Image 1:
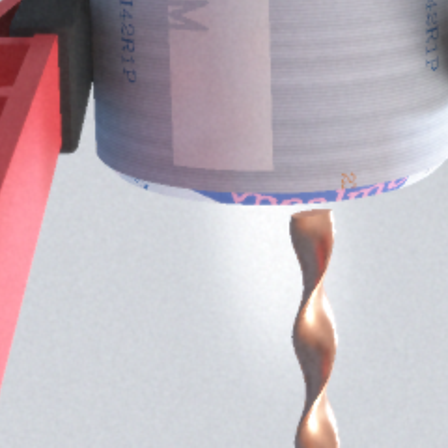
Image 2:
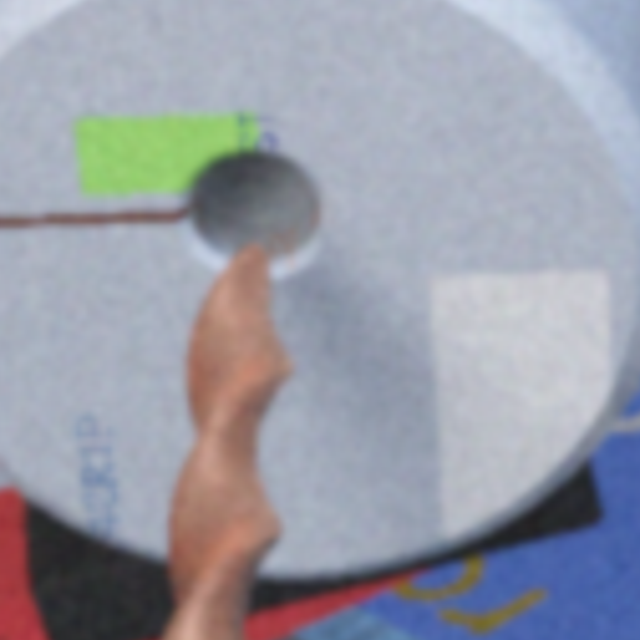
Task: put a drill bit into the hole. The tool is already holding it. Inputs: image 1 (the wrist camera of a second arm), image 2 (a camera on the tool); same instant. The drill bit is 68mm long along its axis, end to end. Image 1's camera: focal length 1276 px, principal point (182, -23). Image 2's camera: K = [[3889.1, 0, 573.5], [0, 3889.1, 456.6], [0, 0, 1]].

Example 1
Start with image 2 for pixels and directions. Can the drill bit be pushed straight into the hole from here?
Yes. It's lined up and straight, so slide it straight in.
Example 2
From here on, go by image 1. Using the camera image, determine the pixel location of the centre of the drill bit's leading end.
(311, 212)
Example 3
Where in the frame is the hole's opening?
(310, 154)
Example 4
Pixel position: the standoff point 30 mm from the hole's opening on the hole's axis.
(316, 443)
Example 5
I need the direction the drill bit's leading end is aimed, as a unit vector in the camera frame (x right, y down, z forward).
[-0.03, -0.99, -0.13]
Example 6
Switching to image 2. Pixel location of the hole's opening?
(254, 214)
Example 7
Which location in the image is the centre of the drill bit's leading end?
(247, 287)
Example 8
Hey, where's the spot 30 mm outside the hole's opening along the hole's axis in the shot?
(216, 636)
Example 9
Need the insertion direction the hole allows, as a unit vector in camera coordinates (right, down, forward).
[-0.02, -0.57, 0.82]
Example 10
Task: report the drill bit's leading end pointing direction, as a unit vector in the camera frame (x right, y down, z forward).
[-0.02, -0.57, 0.82]
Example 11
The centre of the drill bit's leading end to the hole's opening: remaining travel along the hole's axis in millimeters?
5.9 mm
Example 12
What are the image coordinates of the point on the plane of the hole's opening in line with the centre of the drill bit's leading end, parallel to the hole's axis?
(254, 214)
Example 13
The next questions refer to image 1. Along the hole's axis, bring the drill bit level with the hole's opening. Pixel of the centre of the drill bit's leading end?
(310, 154)
